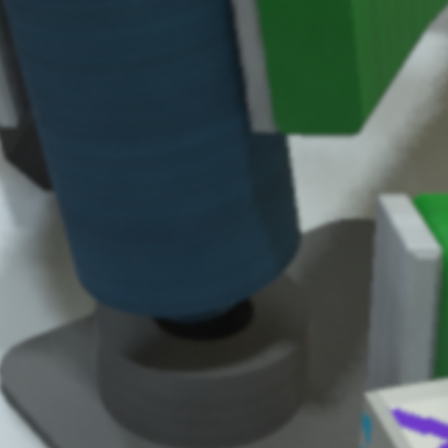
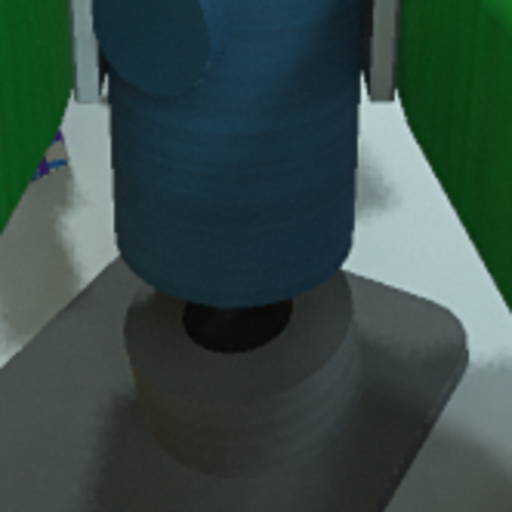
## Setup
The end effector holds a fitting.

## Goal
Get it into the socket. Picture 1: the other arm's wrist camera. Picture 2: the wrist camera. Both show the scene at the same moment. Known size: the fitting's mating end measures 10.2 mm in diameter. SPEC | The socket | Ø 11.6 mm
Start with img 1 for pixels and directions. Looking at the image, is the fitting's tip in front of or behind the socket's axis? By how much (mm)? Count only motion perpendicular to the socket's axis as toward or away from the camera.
1.3 mm in front

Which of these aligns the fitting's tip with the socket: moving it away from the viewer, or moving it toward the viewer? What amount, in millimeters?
1.3 mm away

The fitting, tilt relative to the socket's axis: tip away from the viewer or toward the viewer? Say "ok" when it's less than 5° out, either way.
ok

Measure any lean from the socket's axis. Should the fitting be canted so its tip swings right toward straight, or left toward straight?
Left
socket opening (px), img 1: [202, 309]
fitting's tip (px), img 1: [197, 294]
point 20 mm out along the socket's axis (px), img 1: [204, 150]
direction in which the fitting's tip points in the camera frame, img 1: [0.17, 0.79, 0.59]
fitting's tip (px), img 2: [234, 277]
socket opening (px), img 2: [237, 310]
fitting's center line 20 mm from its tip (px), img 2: [234, 109]
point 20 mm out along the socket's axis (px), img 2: [206, 153]
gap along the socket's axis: 3.0 mm
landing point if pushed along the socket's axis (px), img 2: [238, 299]
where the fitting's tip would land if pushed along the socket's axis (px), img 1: [196, 317]

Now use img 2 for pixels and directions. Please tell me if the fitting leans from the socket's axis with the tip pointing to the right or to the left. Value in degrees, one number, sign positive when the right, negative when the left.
-9

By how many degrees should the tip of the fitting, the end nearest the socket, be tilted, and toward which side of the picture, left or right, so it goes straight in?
9° to the right

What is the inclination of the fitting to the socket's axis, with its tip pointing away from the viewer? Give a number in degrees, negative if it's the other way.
-3

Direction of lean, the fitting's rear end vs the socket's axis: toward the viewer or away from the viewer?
away
